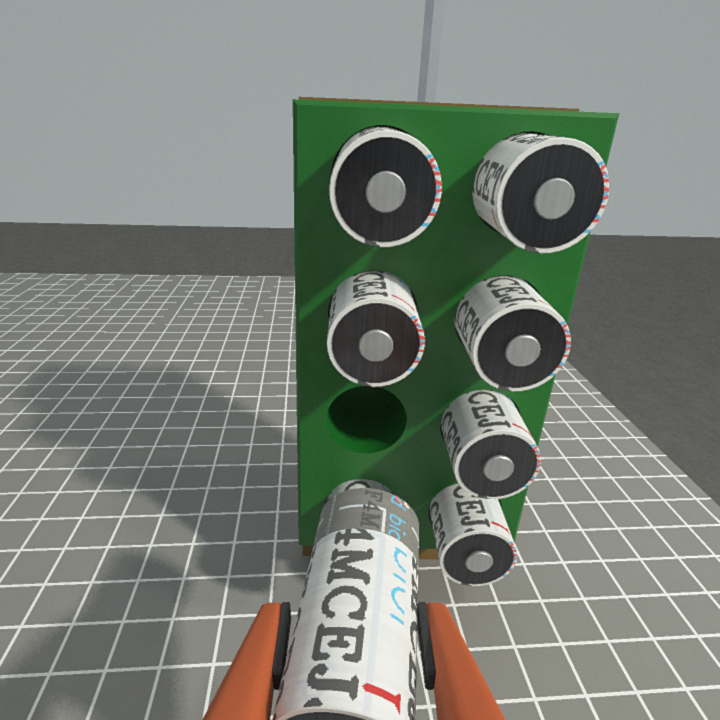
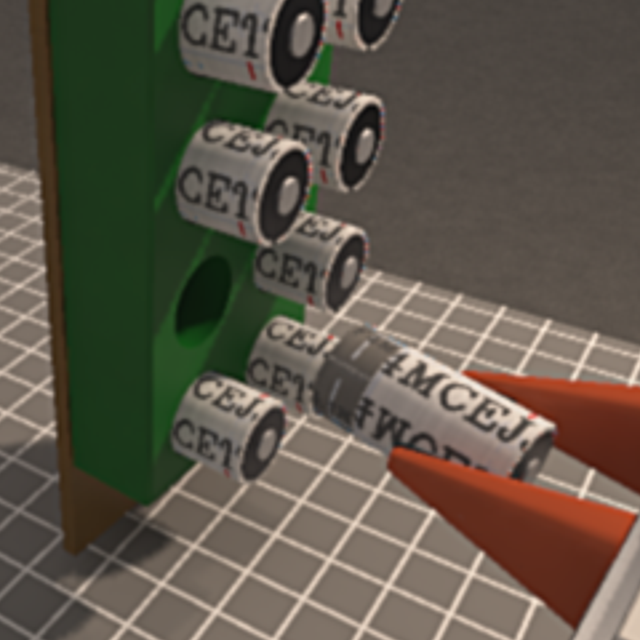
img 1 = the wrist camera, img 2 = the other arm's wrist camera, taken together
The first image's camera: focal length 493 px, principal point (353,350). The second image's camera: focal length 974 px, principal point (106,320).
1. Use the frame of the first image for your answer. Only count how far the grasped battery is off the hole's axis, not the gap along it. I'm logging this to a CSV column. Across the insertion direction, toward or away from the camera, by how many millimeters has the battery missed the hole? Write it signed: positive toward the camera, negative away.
-3
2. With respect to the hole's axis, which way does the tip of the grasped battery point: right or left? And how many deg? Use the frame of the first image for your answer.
Right, 8°
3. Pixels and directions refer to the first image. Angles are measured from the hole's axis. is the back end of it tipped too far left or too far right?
left
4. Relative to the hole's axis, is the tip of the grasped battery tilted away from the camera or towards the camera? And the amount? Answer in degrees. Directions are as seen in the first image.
Towards, 4°
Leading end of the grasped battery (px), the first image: (369,523)
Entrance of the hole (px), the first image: (366,420)
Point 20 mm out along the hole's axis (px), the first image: (368,457)
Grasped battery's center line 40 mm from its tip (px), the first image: (348,686)
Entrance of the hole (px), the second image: (203,302)
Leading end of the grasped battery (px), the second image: (342,368)
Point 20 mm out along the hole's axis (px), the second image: (265,326)
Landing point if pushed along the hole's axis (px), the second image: (203,312)
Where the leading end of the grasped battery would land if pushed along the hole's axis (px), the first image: (365,428)
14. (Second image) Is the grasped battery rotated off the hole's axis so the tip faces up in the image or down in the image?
Up
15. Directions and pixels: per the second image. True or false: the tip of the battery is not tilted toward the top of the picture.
False
